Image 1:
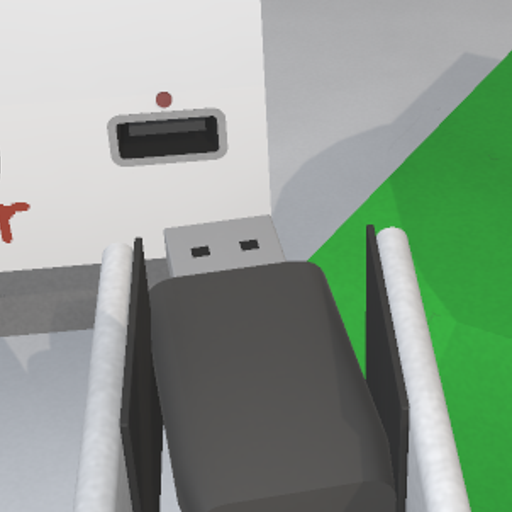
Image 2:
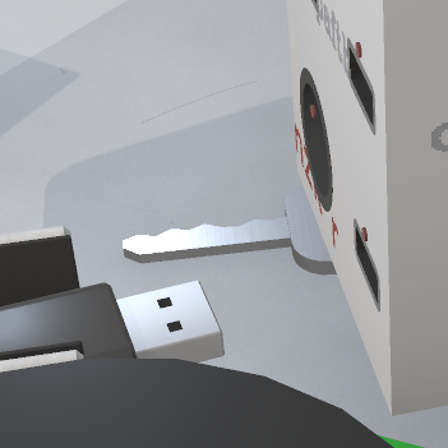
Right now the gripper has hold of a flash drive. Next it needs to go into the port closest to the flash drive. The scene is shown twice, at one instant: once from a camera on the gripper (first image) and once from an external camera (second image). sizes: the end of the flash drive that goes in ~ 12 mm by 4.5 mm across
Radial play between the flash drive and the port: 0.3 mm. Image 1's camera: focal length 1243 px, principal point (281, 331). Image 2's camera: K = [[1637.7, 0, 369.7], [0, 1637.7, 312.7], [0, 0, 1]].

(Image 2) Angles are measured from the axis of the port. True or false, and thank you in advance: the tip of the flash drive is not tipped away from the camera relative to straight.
False
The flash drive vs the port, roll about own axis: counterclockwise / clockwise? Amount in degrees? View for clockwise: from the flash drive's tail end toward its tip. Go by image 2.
0.2° clockwise
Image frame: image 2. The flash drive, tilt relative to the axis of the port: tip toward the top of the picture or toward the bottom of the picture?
Up
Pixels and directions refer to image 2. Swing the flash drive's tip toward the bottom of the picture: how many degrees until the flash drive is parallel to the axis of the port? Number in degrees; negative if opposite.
3.6
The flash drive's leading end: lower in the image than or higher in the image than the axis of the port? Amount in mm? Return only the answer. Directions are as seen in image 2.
3 mm lower
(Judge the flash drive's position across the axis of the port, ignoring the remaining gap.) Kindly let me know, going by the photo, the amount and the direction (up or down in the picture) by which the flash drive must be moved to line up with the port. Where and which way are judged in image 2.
Up, 3 mm
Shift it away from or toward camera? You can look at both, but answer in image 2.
Away
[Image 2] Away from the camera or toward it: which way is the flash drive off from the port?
toward
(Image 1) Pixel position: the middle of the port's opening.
(168, 137)
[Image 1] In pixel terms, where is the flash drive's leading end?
(218, 237)
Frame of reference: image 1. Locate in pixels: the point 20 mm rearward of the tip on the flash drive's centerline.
(248, 346)
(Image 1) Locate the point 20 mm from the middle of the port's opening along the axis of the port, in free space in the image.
(172, 223)
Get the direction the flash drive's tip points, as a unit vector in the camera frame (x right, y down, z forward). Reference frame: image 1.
[-0.19, -0.60, 0.78]
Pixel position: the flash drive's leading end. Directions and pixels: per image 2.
(212, 317)
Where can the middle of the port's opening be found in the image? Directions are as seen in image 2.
(367, 264)
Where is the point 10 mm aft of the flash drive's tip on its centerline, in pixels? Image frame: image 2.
(140, 334)
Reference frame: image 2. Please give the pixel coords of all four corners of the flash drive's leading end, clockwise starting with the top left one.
(198, 278), (222, 331), (225, 356), (201, 303)
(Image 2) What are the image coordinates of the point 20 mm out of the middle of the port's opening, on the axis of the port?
(227, 289)
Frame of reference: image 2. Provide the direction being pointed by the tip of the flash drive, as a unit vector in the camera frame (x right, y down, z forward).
[0.94, -0.24, 0.24]
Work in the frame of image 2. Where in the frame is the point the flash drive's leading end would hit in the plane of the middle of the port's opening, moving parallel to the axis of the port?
(375, 287)
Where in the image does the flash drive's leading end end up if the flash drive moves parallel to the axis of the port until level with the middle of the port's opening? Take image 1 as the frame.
(208, 136)
